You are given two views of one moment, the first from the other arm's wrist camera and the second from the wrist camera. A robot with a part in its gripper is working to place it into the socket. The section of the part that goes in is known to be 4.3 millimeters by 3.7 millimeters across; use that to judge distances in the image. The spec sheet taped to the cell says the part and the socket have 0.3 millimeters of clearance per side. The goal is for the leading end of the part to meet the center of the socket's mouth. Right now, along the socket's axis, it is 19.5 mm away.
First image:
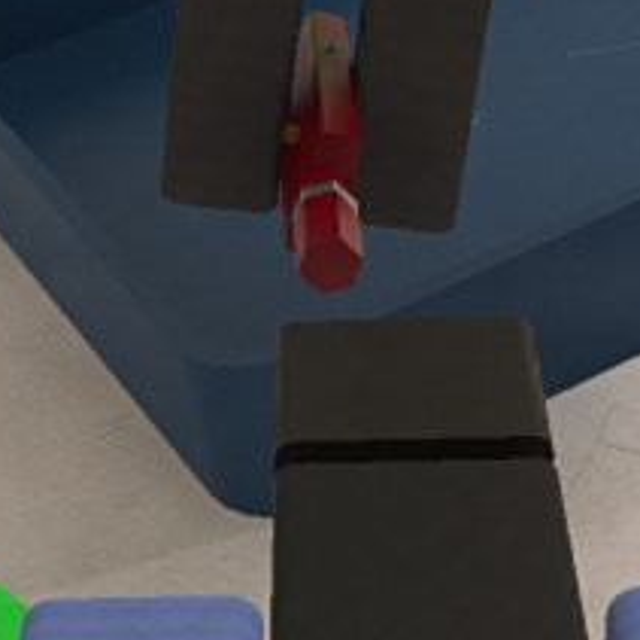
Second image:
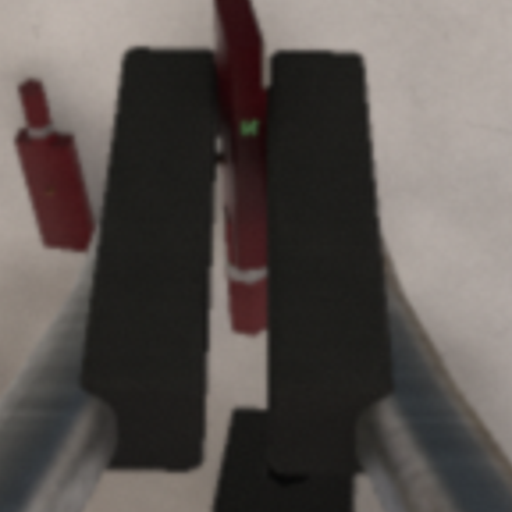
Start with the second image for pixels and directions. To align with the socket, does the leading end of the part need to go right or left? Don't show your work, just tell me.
right

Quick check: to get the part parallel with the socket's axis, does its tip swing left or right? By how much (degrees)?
left, 2 degrees

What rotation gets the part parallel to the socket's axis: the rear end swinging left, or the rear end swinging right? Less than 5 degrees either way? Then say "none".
none

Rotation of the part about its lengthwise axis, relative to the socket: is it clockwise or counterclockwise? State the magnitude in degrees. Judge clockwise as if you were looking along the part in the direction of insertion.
counterclockwise, 18 degrees

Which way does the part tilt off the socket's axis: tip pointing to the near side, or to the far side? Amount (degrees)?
near side, 2 degrees

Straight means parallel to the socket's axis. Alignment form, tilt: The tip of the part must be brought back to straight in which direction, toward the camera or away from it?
The tip must be brought back 2° away from the camera.

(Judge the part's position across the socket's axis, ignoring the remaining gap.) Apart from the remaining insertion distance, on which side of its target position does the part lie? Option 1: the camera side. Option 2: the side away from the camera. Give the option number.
2
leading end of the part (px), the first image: (330, 265)
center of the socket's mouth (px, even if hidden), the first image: (405, 432)
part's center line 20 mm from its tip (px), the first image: (318, 139)
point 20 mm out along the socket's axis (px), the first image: (392, 256)
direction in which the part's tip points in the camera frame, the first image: [0.05, 0.46, -0.89]
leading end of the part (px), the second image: (249, 322)
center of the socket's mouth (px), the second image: (288, 466)
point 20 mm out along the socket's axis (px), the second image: (291, 324)
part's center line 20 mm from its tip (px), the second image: (243, 151)
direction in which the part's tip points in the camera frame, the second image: [0.02, 0.85, 0.53]
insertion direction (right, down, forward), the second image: [-0.01, 0.83, 0.56]
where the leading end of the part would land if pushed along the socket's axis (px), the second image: (249, 460)
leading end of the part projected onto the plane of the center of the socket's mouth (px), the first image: (333, 438)

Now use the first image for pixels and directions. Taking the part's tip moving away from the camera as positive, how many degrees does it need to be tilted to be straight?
2°
